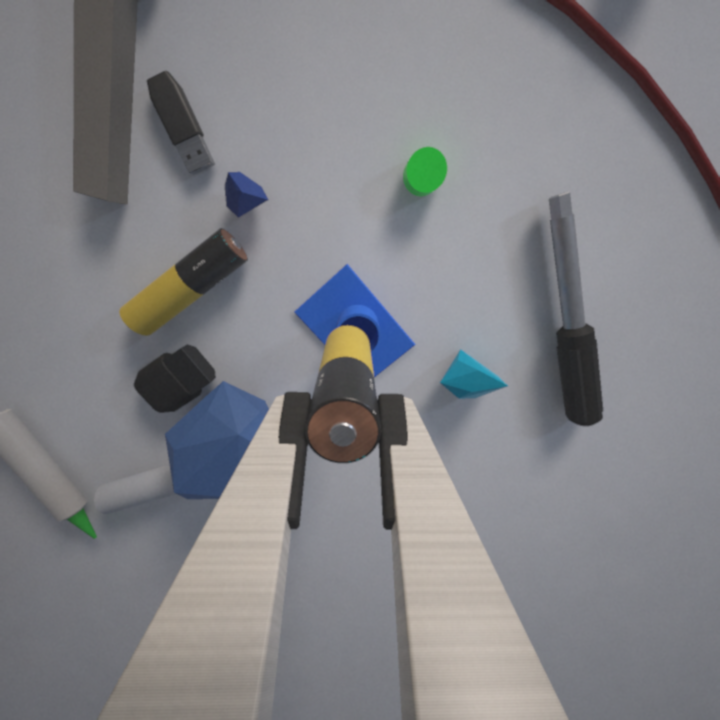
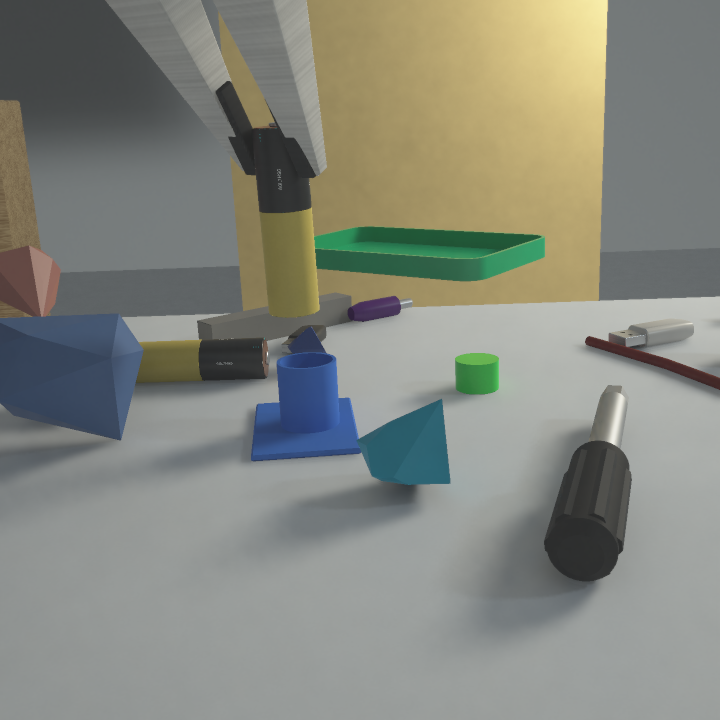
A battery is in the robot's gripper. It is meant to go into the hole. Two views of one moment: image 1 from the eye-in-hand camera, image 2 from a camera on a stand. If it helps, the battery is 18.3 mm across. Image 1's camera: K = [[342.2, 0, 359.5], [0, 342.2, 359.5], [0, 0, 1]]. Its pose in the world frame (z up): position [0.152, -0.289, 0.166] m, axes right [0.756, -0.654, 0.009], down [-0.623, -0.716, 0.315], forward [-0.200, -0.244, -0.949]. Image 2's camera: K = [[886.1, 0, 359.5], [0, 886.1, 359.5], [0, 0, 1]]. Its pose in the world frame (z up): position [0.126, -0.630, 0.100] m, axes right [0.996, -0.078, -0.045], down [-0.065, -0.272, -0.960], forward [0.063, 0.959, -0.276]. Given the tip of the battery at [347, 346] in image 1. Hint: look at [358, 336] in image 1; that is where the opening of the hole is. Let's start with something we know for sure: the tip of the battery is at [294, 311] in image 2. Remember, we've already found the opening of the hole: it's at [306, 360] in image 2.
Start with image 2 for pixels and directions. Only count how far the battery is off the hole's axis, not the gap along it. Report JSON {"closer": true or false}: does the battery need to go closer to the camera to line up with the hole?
{"closer": true}
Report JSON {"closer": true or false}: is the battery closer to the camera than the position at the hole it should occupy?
{"closer": false}
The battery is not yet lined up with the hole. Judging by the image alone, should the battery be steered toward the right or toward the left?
Toward the right
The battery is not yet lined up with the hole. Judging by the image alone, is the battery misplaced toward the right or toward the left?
Toward the left
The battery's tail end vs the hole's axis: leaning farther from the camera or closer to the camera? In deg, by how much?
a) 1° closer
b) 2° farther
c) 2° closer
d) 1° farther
c
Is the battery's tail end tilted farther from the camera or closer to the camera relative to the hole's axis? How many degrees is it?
closer, 2°
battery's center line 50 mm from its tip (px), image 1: [344, 403]
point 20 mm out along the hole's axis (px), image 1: [358, 348]
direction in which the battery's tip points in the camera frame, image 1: [-0.02, -0.35, 0.94]
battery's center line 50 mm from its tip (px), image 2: [282, 171]
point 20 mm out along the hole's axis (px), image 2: [302, 306]
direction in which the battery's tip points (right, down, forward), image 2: [0.06, 0.95, 0.31]
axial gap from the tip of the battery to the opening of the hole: 17.7 mm
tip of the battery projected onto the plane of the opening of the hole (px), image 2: [297, 358]
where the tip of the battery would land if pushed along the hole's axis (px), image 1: [348, 336]
